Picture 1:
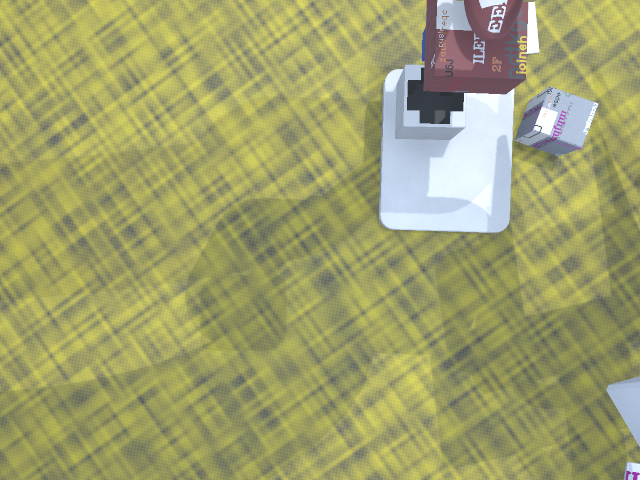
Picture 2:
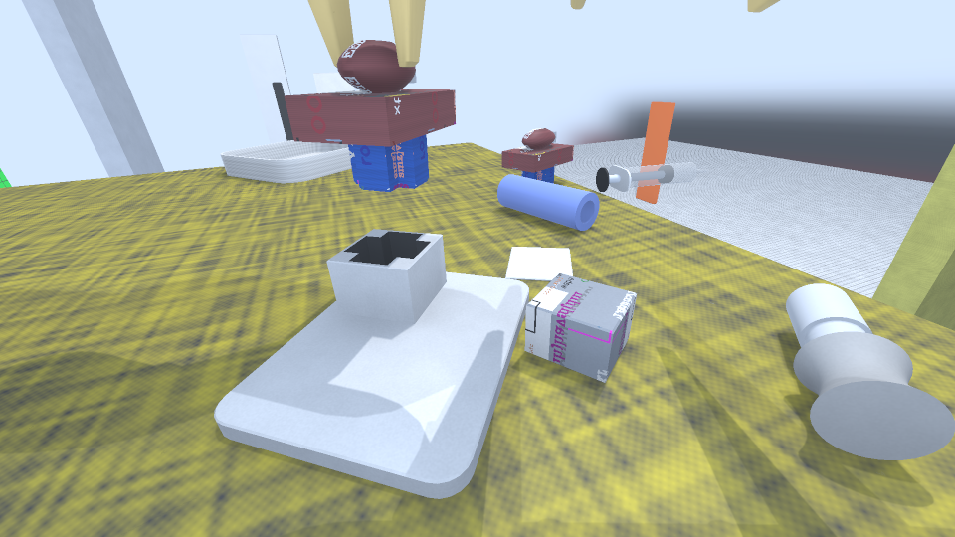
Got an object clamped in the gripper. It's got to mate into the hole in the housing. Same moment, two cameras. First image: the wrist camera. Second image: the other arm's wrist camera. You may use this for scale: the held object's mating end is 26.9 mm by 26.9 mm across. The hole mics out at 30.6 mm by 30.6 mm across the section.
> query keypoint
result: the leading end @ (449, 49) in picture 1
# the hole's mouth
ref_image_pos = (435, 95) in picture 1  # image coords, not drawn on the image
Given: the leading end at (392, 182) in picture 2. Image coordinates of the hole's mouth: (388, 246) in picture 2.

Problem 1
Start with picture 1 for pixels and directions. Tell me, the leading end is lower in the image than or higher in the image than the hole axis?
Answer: higher
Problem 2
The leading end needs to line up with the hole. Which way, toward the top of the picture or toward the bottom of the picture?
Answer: down
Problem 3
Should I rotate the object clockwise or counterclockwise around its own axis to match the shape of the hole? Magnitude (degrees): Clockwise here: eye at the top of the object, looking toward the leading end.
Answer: 0°
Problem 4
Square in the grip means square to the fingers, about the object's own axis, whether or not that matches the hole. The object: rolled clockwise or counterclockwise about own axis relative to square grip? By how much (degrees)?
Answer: 0°
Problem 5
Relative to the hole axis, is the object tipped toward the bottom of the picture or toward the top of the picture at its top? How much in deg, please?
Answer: 0°
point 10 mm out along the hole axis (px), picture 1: (441, 87)
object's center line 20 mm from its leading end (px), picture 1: (467, 22)
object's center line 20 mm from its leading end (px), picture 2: (386, 130)
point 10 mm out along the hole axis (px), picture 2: (384, 223)
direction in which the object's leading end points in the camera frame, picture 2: [0.00, 0.88, 0.47]
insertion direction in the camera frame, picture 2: [0.04, 0.89, 0.46]
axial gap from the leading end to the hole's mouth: 23 mm
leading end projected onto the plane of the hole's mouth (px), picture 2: (399, 234)
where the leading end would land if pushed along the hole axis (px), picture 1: (434, 72)
